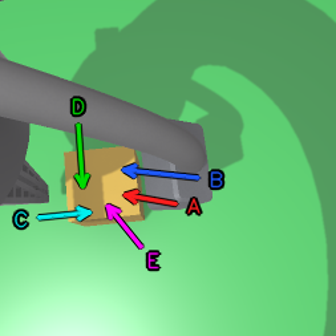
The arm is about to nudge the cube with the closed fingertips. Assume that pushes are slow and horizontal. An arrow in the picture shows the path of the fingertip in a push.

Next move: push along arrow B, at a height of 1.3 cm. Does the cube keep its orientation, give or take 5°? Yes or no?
No
